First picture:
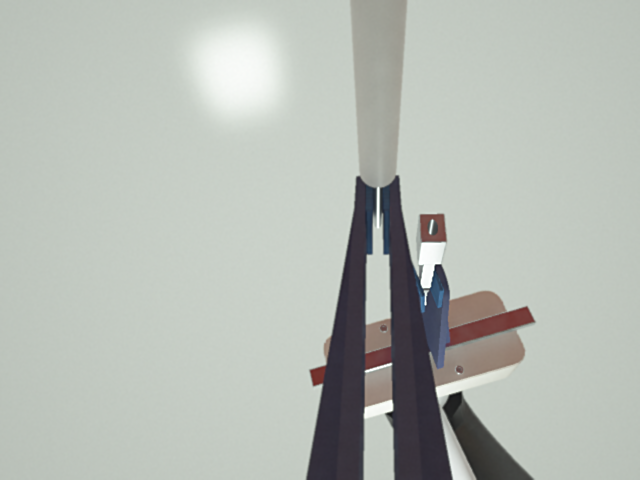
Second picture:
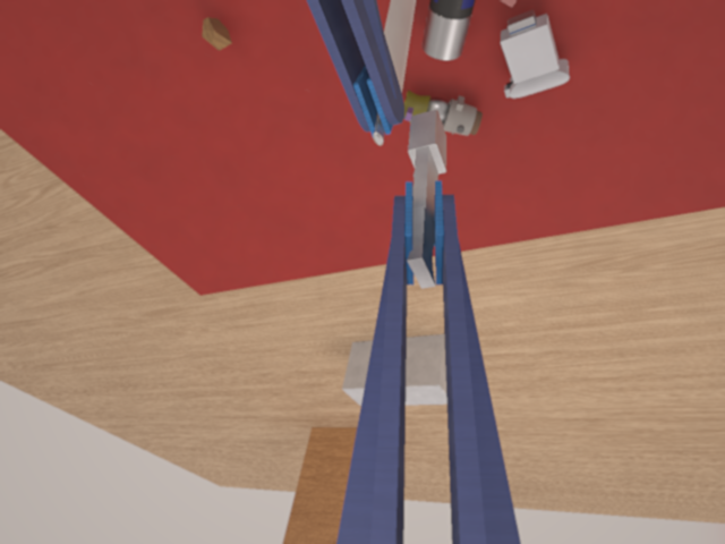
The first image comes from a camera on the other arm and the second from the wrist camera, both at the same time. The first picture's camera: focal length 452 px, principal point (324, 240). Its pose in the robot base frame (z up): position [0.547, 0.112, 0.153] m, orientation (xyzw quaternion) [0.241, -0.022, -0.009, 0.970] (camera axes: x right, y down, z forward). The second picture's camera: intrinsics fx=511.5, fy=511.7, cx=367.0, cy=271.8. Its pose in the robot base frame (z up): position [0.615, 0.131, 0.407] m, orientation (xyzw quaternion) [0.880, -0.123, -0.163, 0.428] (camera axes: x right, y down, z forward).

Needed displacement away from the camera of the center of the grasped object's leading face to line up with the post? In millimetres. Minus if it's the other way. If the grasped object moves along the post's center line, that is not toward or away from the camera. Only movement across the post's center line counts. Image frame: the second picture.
9
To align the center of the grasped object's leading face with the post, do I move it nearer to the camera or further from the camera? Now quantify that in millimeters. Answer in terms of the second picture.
Further, 9 mm
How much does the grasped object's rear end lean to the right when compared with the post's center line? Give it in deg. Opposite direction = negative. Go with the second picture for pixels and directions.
1
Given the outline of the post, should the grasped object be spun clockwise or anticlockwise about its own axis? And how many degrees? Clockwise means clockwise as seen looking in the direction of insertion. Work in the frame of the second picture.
Clockwise, 1 deg
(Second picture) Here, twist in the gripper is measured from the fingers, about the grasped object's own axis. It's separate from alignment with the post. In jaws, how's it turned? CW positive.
-16°
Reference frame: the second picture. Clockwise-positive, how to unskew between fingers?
+16°
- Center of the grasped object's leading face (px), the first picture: (432, 227)
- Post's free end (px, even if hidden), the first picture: (377, 222)
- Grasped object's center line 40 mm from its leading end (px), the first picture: (423, 277)
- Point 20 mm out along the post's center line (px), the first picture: (377, 250)
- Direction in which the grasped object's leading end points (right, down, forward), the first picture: [-0.12, -0.47, -0.88]
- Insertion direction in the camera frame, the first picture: [-0.10, -0.48, -0.87]
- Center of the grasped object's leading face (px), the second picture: (429, 126)
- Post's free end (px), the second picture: (377, 140)
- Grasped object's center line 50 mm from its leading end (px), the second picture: (422, 252)
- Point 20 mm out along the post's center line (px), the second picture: (370, 182)
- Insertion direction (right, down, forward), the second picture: [0.13, -0.78, 0.61]
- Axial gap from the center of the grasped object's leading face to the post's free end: 2 mm
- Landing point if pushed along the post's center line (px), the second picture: (429, 123)
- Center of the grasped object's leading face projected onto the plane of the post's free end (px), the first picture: (433, 225)
